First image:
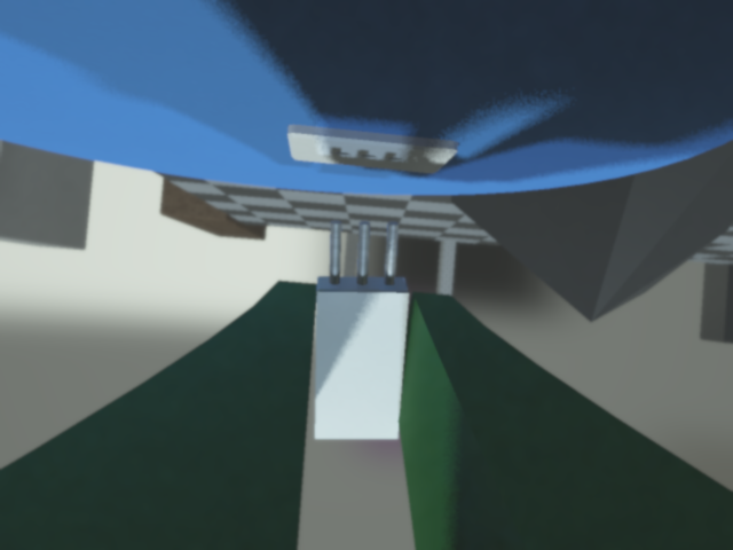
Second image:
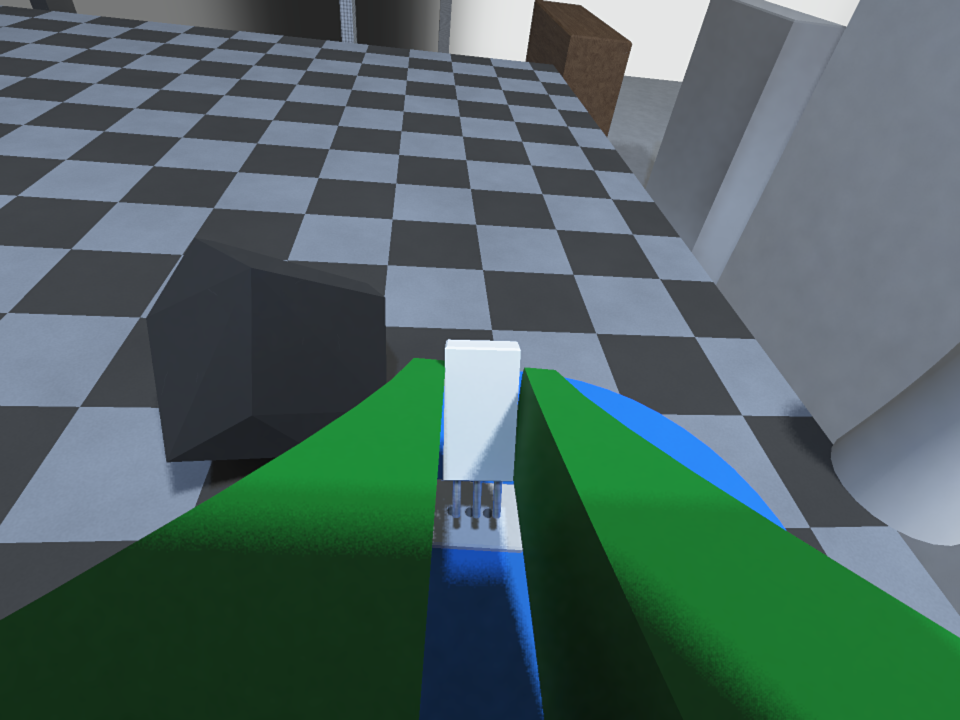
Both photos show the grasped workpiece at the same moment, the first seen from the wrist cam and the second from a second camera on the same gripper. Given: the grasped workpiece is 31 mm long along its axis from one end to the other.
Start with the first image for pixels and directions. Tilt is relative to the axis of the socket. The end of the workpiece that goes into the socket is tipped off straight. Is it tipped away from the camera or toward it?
toward

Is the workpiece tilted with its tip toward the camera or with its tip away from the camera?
It's tilted 25° with its tip toward the camera.

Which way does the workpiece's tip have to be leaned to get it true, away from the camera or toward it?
Away

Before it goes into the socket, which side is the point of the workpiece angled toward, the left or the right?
It's angled toward the left.

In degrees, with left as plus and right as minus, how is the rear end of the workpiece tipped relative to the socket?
-2°

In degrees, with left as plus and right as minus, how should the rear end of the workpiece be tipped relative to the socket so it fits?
+2°

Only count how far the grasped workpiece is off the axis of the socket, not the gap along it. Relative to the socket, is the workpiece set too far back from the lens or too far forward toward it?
Too far forward toward the lens, 6.5 mm.

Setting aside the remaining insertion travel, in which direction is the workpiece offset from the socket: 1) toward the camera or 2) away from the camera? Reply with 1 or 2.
1
